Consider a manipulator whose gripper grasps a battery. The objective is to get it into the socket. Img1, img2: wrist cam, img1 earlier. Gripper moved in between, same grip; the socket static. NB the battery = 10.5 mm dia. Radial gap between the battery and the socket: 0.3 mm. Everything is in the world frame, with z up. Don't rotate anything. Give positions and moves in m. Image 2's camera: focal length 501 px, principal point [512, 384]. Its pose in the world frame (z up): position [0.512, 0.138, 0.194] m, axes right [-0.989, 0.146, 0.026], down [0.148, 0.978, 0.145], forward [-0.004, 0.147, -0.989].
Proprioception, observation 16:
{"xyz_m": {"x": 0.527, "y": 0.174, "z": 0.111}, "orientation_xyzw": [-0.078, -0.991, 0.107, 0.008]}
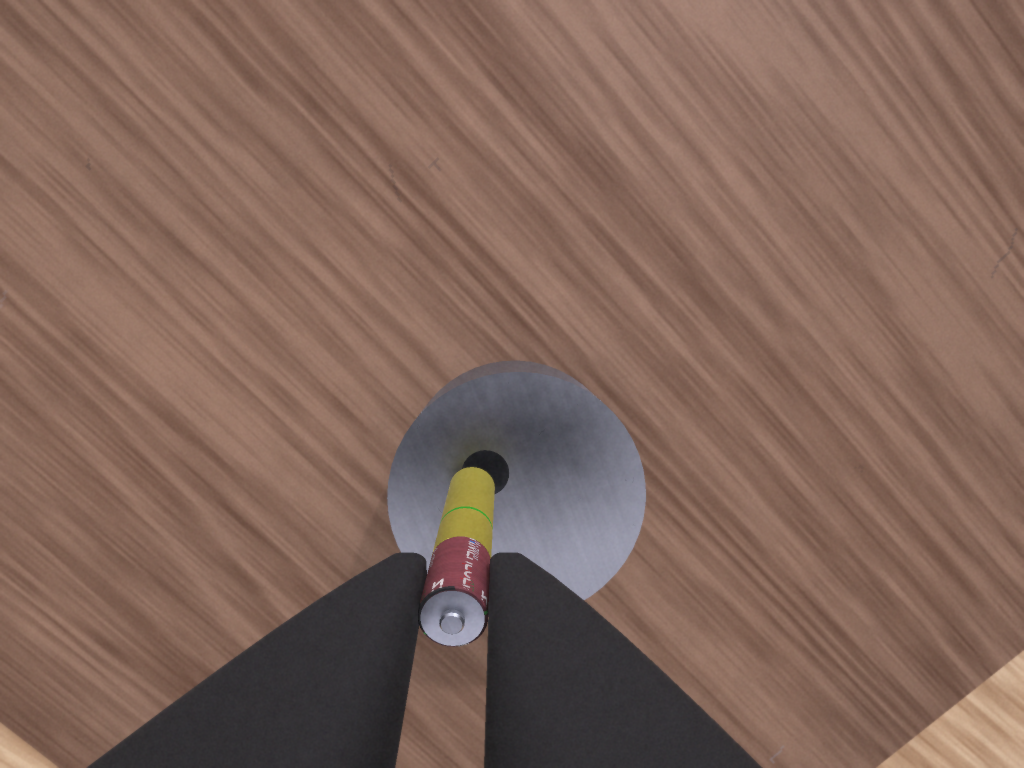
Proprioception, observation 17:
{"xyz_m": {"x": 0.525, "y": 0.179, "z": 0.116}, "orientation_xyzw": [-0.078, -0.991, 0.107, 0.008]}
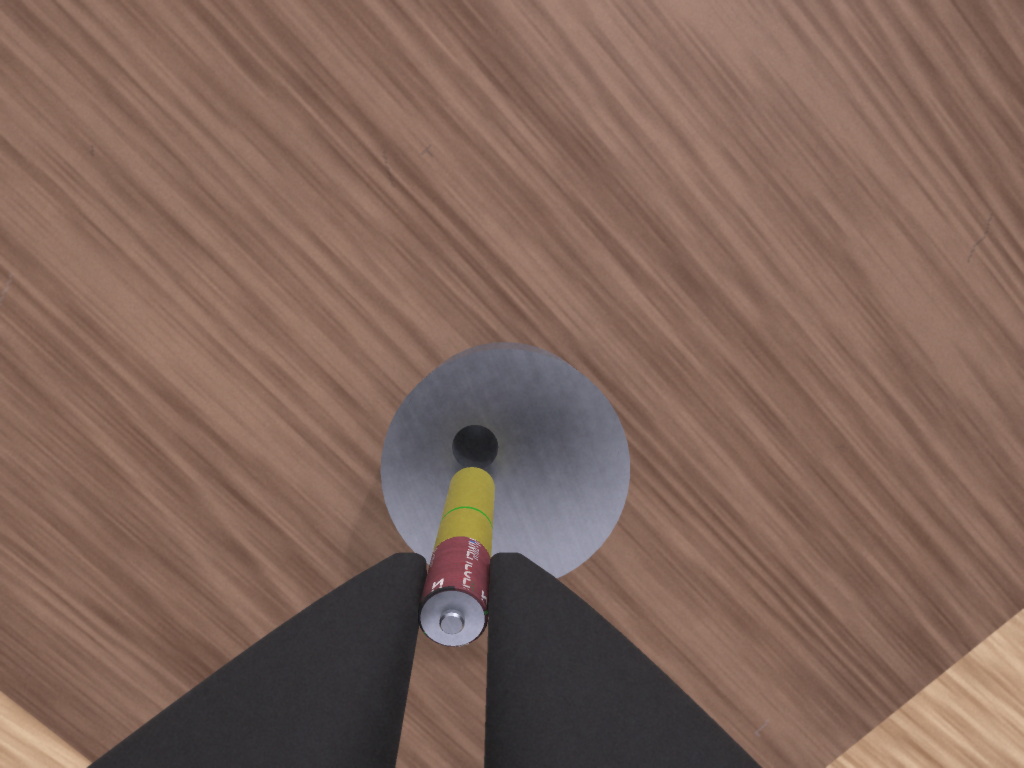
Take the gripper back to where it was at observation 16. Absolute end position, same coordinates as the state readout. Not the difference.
{"x": 0.527, "y": 0.174, "z": 0.111}
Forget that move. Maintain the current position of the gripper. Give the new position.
{"x": 0.525, "y": 0.179, "z": 0.116}
